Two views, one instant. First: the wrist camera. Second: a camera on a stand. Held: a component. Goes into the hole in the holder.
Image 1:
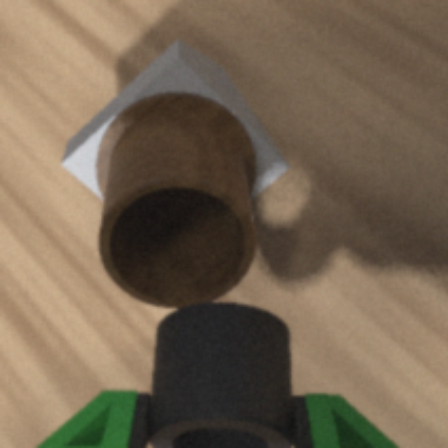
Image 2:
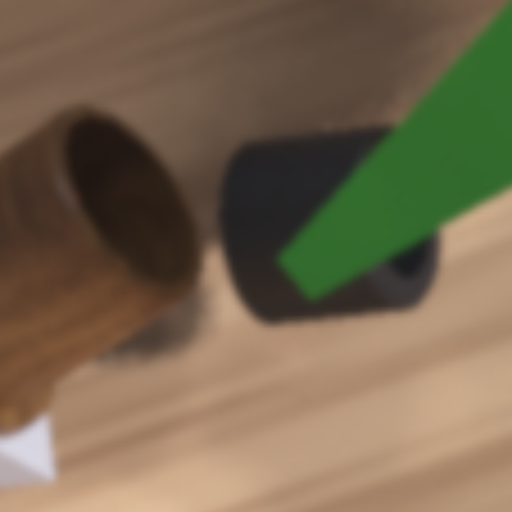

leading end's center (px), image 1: [223, 335]
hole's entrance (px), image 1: [177, 246]
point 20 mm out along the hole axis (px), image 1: [179, 350]
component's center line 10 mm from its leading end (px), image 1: [221, 412]
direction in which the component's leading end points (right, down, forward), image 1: [0.04, -0.78, 0.63]
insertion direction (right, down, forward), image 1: [-0.04, -0.47, 0.88]
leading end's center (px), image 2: [263, 233]
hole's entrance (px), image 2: [130, 200]
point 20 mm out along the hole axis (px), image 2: [297, 88]
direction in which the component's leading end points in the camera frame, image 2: [-0.90, 0.12, 0.42]
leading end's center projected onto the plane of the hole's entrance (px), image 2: [211, 267]
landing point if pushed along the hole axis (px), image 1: [220, 305]
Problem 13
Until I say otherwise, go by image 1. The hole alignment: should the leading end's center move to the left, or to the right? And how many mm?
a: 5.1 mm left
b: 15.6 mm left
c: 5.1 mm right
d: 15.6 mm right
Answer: a
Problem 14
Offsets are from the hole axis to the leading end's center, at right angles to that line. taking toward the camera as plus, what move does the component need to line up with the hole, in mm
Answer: +9.6 mm
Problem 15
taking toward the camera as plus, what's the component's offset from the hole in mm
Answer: -9.6 mm
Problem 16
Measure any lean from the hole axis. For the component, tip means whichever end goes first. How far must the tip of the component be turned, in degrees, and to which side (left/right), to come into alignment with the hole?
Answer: 5 degrees, left
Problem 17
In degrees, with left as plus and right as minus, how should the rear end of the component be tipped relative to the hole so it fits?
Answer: -5°
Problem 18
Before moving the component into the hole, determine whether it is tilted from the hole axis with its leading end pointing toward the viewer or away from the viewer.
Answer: toward
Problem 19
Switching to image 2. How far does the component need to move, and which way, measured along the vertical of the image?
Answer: 9.1 mm toward the top
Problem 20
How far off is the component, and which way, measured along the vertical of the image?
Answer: 9.1 mm toward the bottom
